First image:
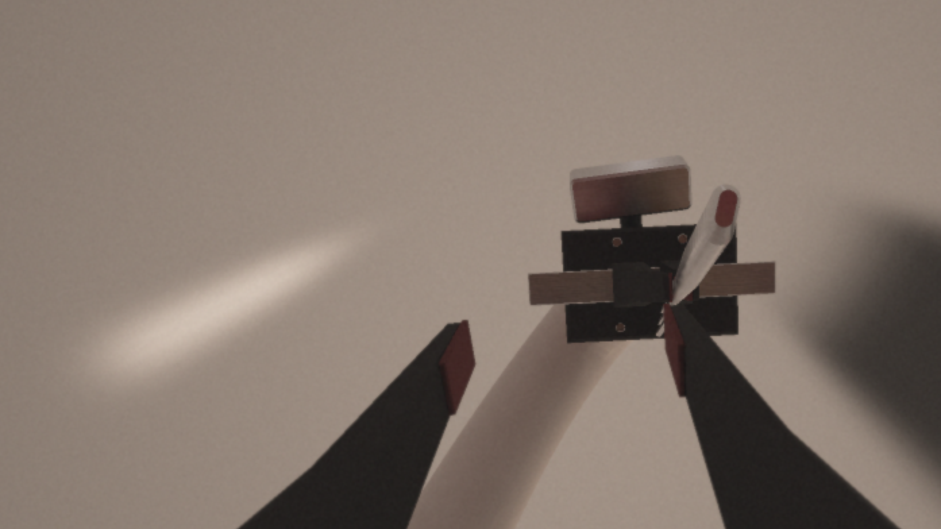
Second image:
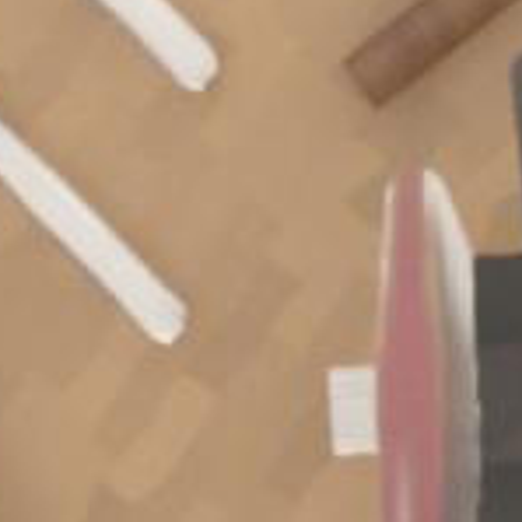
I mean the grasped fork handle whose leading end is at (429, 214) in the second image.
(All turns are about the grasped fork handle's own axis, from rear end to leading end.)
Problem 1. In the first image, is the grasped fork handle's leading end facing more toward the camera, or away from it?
Toward

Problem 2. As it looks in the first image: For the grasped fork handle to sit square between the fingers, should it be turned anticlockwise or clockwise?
Anticlockwise
